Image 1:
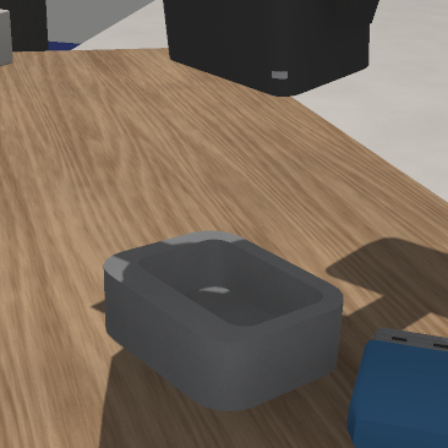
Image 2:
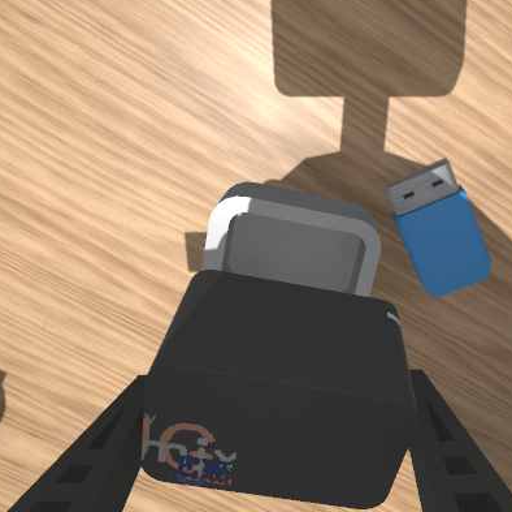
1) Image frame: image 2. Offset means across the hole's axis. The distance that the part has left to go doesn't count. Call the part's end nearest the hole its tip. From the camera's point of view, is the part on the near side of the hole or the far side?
The near side.
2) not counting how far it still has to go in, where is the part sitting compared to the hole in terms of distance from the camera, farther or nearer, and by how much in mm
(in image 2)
nearer, 7.9 mm
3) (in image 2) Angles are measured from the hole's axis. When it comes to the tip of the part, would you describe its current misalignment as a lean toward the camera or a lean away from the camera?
Toward
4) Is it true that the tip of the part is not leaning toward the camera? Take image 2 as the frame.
No
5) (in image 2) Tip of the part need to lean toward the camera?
No
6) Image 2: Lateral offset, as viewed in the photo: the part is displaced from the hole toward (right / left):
Right
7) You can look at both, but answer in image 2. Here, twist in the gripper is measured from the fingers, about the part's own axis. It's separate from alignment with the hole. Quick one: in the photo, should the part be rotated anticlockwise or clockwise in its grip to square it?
It should be rotated anticlockwise in its grip.
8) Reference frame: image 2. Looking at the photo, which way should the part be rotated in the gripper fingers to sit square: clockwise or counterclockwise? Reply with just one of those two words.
counterclockwise
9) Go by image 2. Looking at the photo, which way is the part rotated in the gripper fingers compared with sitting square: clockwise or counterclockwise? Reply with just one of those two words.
clockwise
